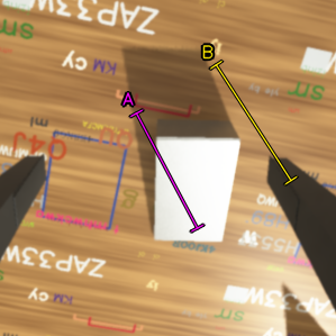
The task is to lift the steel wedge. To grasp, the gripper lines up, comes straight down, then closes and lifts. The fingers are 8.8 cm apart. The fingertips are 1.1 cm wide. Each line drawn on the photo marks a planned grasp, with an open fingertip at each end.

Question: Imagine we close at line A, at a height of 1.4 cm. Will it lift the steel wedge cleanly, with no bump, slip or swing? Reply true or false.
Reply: false
